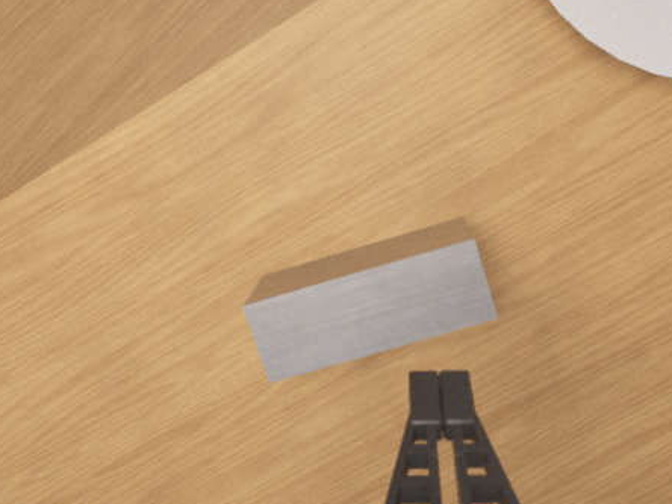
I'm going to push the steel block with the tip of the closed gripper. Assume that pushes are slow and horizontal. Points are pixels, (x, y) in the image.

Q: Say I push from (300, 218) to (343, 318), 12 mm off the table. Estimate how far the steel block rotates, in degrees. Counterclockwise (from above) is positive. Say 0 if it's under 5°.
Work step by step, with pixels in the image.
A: In the image, it goes mostly down.
The center of mass is at (372, 295). Projected to the push's height, it's at (372, 290).
The push's line passes left of the center of mass.
Pushing down, left of the center of mass, turns it counterclockwise.
Answer: 37
